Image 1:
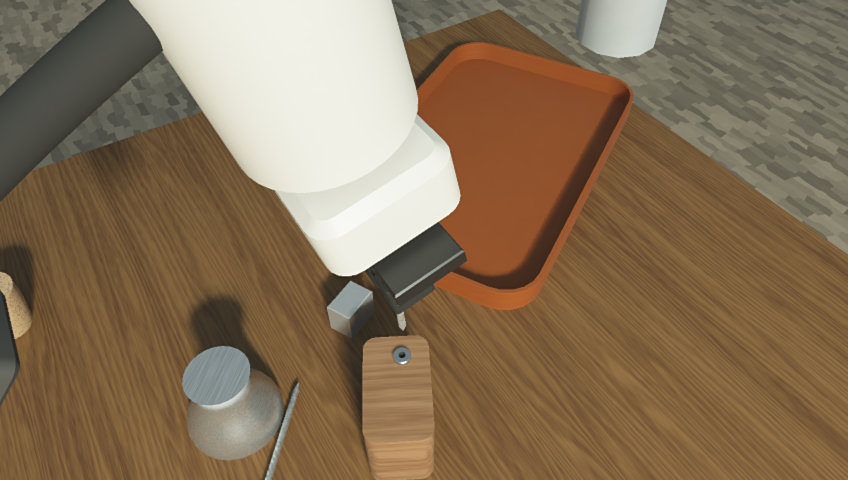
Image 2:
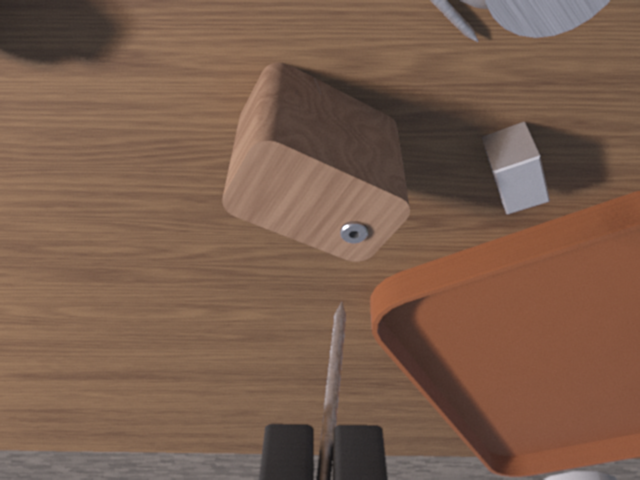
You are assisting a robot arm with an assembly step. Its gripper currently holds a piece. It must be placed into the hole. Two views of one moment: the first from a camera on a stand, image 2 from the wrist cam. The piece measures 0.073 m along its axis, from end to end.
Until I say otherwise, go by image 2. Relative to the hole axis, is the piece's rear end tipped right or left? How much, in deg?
left, 5°
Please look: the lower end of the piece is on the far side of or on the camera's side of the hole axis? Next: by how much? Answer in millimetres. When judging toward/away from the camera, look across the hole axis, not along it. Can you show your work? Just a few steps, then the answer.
Image 2: tip at (341, 302), hole at (354, 234)
Image 1: tip at (403, 329), hole at (401, 354)
Let g be the gap along the axis, d the offset away from image 2's camera, and s the offset to the right in image 2
s ≈ -4.5 mm
In image 2 it looks 19.4 mm out along the axis: 0.71 g + 0.7 d + 0.01 s = 19.4
In image 1 it looks 1.2 mm across the axis (right is positive): 0.86 d - 0.52 s = 1.2
Solving: g = 28.7 mm, d = -1.3 mm
Answer: camera's side, 1.3 mm
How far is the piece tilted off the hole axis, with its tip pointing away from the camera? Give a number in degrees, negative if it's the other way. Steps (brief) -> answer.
If it were straight, the piece would be seen about 53° from end-on
It's seen about 46° from end-on
Its rear end leans 53 - 46 = 7° towards the camera, so its tip points away from the camera
Answer: +7
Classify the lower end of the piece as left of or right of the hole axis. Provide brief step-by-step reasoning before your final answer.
Tip at (341, 302), hole at (354, 234)
Gap along the axis ≈ 28.7 mm
Pushed straight in, it lands at (340, 232)
Its miss has a component of 13.7 px left
Scale that way ≈ 3.07 px/mm
Offset = 13.7 / 3.07 = 4.5 mm
Answer: left
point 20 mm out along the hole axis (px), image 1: (400, 332)
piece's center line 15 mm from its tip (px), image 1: (400, 314)
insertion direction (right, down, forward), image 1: [0.01, 0.66, 0.75]
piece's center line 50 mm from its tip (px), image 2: (324, 470)
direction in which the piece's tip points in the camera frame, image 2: [0.11, -0.64, 0.76]
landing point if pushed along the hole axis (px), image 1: (405, 362)
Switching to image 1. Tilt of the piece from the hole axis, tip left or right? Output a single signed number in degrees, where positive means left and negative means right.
-3
